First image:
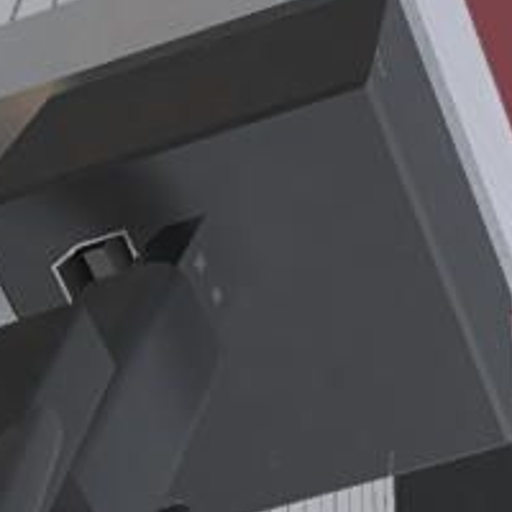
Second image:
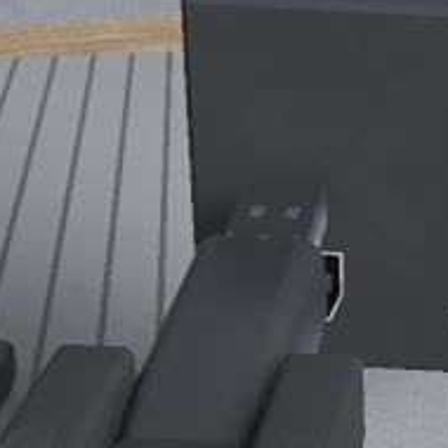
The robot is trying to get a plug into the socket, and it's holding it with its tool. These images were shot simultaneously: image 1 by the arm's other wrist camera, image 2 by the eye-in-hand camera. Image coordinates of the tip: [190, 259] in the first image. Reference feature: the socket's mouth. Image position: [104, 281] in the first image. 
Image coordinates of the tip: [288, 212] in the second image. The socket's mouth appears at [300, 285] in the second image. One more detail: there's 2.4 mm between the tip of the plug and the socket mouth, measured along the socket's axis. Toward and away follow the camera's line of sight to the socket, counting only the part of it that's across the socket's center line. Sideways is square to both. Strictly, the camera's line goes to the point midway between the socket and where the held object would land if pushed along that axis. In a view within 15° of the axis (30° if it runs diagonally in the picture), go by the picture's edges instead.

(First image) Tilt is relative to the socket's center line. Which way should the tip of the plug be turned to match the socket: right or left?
Left

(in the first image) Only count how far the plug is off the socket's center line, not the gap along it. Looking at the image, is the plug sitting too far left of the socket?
No

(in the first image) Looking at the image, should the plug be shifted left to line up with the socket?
Yes

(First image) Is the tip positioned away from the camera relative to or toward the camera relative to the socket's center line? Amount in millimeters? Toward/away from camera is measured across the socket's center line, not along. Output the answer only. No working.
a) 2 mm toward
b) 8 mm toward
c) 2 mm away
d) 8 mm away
b

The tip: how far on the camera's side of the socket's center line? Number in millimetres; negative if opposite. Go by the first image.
8

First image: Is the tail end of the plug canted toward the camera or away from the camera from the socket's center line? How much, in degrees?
away, 3.4 degrees
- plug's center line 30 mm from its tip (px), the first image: [83, 452]
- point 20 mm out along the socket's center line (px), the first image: [44, 395]
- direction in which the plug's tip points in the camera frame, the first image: [0.11, -0.39, 0.91]
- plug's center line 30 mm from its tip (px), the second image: [217, 406]
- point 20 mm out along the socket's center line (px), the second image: [259, 395]
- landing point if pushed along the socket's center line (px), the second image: [293, 202]
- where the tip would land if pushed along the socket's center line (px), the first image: [194, 247]
